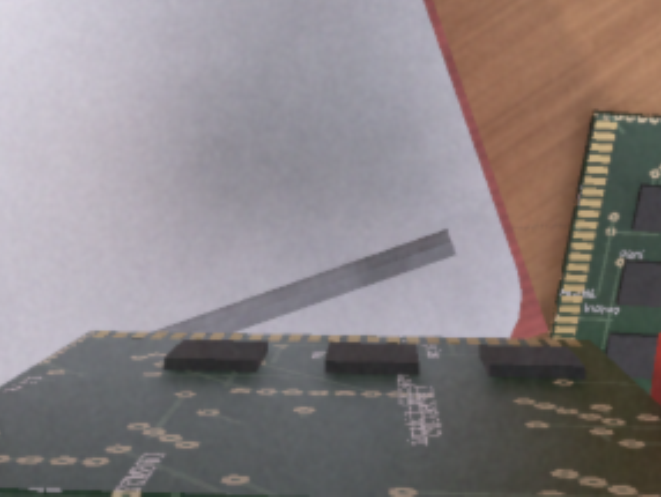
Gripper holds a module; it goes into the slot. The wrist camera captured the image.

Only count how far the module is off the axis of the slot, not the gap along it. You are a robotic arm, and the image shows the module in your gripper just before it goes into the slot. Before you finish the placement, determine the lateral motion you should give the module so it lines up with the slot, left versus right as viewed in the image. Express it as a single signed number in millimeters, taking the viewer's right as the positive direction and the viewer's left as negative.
-9 mm

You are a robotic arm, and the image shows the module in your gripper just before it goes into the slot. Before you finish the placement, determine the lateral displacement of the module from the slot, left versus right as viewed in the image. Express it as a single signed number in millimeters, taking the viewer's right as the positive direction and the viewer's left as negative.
+9 mm

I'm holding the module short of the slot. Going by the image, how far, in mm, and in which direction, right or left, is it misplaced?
9 mm, right

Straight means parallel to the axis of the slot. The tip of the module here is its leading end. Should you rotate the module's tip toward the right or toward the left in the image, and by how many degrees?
Toward the left, 4.3°

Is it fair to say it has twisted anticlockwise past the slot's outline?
No

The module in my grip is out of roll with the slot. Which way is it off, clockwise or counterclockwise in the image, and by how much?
Clockwise, by 19.1°.

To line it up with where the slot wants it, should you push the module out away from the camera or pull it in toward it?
Push out

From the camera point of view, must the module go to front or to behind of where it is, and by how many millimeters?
To behind, 8 mm

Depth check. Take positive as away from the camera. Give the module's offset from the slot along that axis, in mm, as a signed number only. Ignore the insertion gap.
-8

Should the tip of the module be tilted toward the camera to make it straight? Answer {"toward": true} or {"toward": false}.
{"toward": true}

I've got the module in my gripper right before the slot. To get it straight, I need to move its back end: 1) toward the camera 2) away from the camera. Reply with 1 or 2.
2
